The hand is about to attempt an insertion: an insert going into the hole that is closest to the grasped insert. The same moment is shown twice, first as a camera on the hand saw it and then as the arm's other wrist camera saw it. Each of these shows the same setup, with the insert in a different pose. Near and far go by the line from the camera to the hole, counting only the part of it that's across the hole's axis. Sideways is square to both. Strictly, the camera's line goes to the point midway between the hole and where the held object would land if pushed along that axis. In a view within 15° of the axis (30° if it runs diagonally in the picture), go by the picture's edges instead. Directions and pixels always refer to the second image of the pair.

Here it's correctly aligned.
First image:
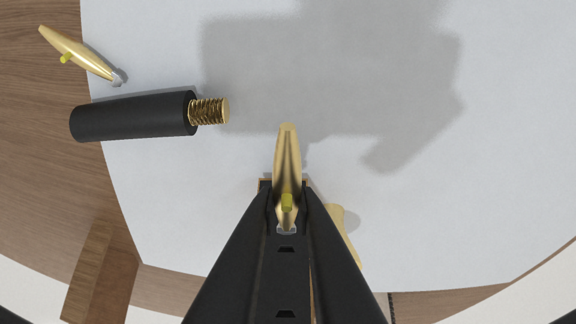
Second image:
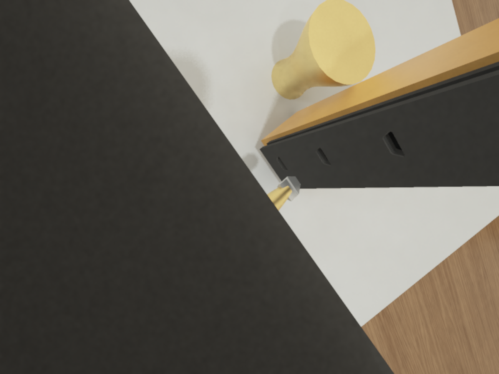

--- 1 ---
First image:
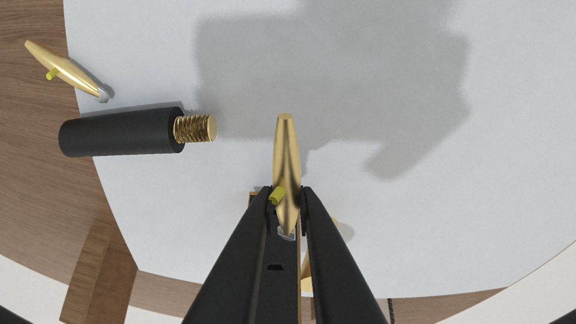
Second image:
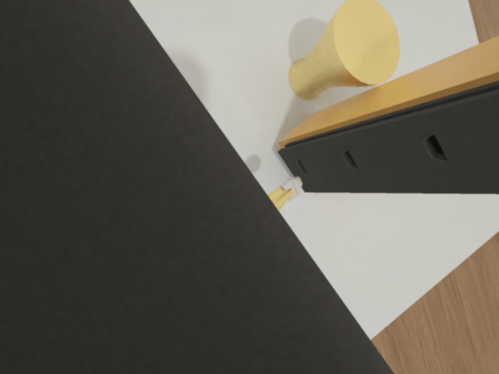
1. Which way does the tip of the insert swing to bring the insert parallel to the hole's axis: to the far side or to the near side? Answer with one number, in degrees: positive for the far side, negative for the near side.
+8

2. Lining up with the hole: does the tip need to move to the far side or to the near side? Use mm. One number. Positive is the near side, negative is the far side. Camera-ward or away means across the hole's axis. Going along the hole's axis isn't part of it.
+2.7

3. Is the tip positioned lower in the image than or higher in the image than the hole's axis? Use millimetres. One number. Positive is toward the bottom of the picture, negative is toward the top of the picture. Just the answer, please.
-9.3

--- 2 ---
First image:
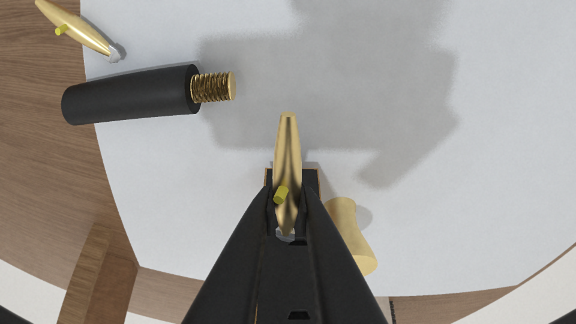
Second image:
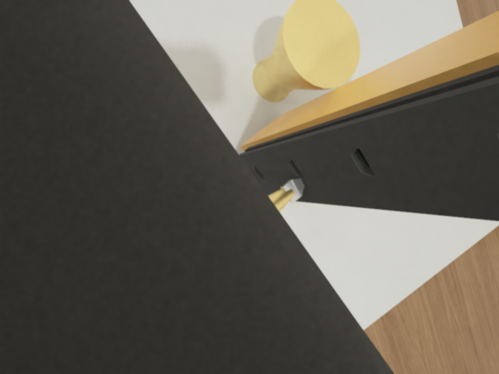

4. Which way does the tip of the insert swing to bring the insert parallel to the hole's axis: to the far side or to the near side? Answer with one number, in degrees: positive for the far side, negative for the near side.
+8

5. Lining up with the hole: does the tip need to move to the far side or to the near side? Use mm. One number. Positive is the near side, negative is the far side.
+2.6

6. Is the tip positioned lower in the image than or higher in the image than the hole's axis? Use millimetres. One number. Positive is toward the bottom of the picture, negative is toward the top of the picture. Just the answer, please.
+5.9
